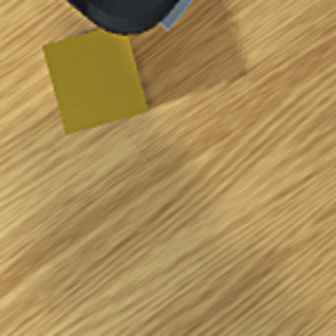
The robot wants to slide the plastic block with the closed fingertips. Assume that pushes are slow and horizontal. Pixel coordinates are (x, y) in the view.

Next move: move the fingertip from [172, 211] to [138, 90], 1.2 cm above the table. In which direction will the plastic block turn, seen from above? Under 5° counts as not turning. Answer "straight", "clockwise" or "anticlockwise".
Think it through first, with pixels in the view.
In the view, it goes mostly up.
The center of mass is at [96, 78].
The push's line passes right of the center of mass.
Pushing up, right of the center of mass, turns it counterclockwise.
Answer: anticlockwise
